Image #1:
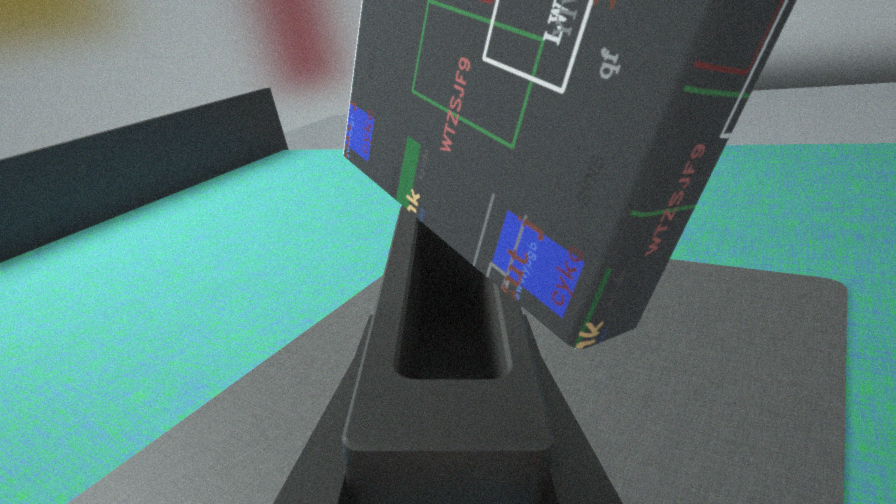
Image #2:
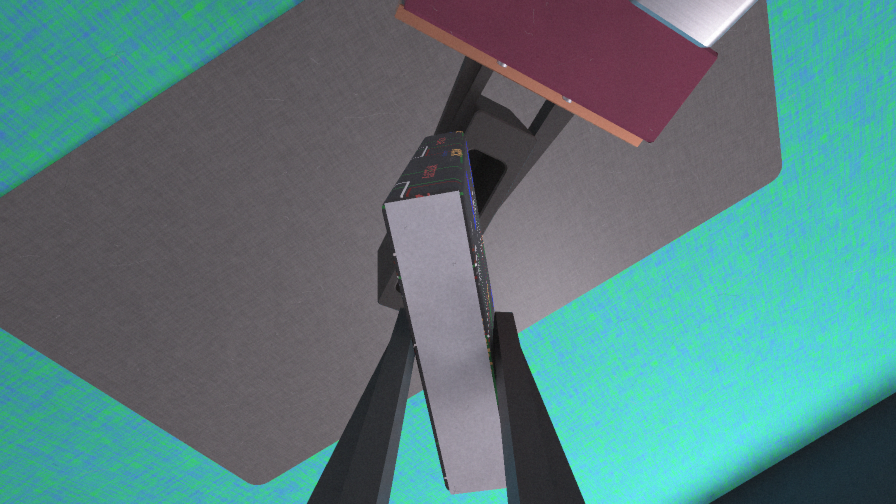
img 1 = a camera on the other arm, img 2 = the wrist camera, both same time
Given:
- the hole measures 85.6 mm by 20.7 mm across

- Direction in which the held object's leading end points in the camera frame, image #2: [0.03, -0.33, 0.94]
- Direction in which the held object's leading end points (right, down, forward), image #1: [-0.21, 0.85, 0.48]
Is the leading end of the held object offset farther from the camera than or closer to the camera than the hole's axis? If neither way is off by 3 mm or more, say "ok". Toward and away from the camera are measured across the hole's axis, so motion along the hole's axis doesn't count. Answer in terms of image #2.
Closer
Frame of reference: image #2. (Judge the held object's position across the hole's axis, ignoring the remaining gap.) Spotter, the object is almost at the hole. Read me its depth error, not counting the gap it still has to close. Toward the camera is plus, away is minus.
+10.5 mm
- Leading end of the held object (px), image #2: [459, 225]
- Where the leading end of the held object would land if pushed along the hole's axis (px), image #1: [462, 293]
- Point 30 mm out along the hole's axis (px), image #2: [455, 261]
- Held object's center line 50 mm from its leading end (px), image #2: [458, 263]
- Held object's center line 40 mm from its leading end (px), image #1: [512, 34]
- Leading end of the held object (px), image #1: [463, 224]
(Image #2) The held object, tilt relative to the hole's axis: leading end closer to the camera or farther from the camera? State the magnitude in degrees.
Farther, 12°
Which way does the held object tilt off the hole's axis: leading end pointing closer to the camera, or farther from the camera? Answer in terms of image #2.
Farther
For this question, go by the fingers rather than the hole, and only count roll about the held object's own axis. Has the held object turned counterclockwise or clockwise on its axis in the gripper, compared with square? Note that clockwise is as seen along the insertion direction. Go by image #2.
Counterclockwise
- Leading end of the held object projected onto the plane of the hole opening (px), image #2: [454, 209]
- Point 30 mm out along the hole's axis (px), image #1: [451, 155]
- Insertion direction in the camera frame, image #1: [0.00, 0.91, 0.41]
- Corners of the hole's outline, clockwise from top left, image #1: [419, 213], [481, 213], [509, 376], [395, 376]
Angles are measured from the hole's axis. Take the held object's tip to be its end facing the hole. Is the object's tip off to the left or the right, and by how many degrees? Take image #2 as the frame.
The right, 6°
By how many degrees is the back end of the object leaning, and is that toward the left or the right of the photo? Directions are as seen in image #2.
6°, toward the left.
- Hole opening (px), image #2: [447, 231]
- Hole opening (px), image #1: [451, 271]
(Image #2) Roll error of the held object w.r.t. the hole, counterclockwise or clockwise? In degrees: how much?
Counterclockwise, 37°
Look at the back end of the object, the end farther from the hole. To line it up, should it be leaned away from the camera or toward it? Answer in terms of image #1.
Away
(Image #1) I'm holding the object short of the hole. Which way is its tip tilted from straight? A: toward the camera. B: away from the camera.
B
